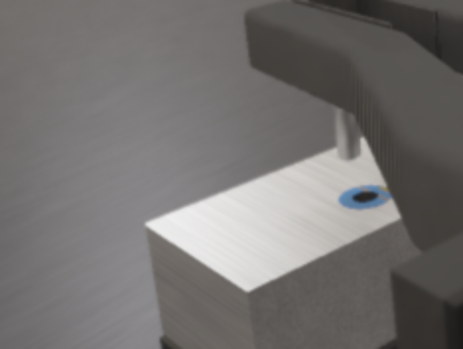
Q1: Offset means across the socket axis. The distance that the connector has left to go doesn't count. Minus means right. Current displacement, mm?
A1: 1.9 mm
